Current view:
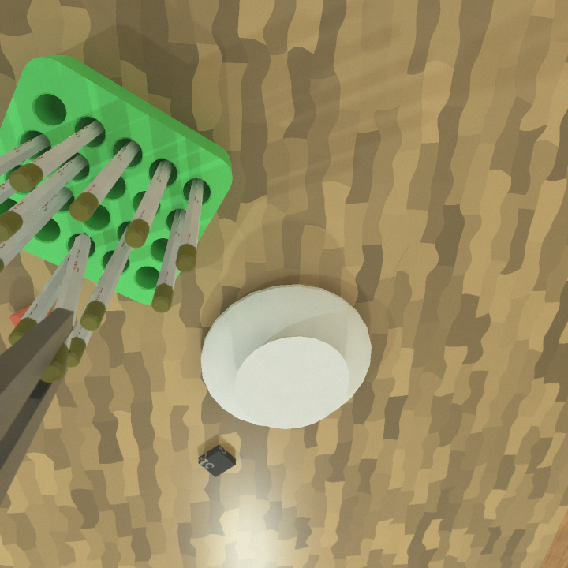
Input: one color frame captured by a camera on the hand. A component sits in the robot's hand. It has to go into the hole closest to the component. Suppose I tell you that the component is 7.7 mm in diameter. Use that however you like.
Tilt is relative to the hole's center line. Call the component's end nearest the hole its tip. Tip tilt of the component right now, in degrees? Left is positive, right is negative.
+10°
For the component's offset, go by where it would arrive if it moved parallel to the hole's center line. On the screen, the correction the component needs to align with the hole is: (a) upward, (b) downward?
(a) upward
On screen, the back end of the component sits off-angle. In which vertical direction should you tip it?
Down
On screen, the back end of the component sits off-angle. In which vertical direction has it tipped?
Up
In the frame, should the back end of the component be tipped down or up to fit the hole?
down
